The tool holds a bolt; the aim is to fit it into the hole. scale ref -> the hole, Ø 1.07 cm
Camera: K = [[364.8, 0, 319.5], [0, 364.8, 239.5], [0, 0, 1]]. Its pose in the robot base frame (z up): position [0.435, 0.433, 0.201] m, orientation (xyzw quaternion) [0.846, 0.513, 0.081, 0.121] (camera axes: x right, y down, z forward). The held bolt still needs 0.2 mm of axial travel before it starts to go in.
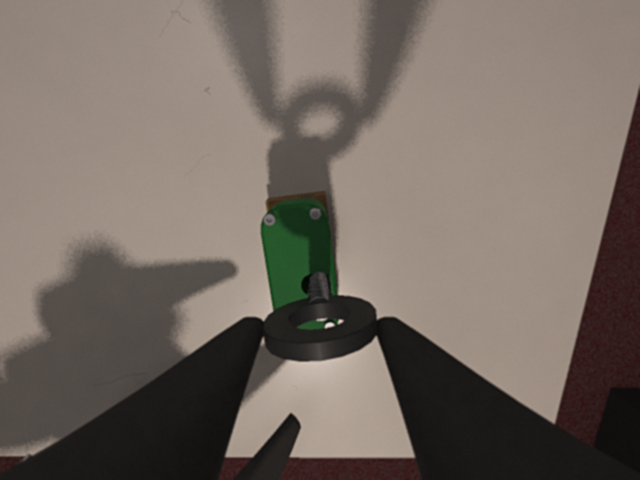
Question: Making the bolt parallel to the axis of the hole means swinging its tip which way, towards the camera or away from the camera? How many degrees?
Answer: 0 degrees
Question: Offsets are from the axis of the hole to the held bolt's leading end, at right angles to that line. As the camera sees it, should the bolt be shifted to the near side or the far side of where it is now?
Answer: the far side
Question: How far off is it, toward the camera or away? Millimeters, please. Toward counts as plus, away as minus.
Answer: +2 mm
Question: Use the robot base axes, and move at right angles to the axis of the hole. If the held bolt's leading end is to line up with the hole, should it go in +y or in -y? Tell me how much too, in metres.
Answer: -y, 0.004 m
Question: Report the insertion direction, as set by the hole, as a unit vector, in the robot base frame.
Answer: [0.09, -0.03, -1.00]
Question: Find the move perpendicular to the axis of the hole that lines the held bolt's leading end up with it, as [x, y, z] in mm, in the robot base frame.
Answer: [-0.1, -4.0, 0.1]
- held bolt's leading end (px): (320, 281)
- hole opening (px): (312, 285)
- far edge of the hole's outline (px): (312, 296)
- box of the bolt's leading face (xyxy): [309, 271, 330, 291]
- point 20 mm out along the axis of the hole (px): (311, 300)
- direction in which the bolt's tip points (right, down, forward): [0.00, -0.19, 0.98]
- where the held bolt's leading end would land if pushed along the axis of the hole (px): (320, 281)
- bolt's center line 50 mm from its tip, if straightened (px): (320, 328)
